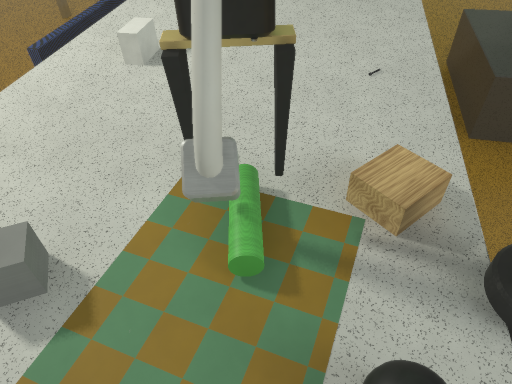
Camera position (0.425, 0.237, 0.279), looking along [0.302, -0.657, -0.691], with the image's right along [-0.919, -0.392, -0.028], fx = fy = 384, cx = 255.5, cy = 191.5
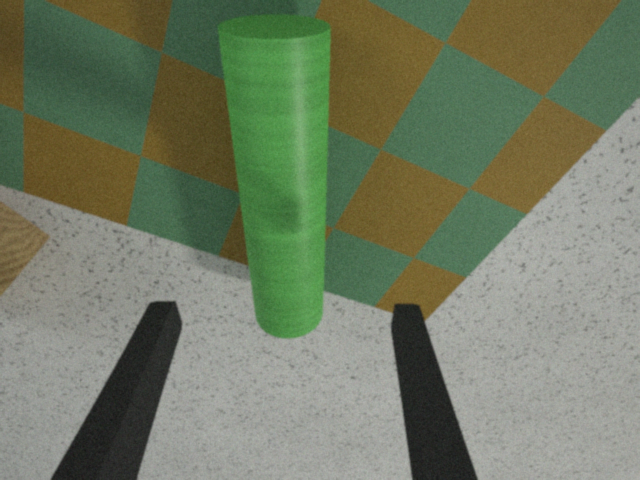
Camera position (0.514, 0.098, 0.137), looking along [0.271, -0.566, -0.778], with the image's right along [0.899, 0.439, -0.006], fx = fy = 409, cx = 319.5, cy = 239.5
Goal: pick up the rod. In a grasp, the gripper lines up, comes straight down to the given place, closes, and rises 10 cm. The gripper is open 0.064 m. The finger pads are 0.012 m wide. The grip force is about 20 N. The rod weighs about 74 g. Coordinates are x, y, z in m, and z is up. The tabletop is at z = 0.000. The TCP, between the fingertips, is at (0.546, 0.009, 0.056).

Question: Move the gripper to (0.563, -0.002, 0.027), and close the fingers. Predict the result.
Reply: It slips out as the fingers close.

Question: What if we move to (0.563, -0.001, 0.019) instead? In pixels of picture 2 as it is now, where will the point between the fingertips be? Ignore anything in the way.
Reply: (322, 270)

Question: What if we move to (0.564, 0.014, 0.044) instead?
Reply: (346, 292)
